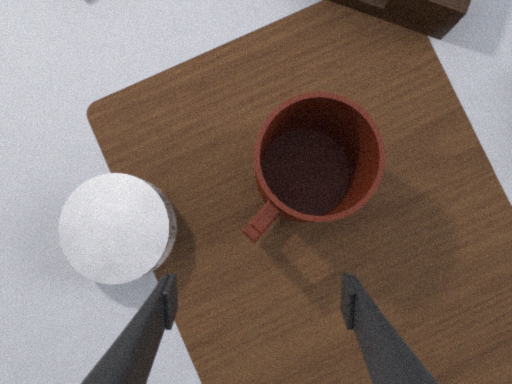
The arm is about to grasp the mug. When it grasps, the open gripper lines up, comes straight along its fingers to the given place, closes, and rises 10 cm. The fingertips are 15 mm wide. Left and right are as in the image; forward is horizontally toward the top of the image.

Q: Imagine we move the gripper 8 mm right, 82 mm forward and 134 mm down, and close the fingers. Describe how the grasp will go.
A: It's held firmly, and lifts cleanly.
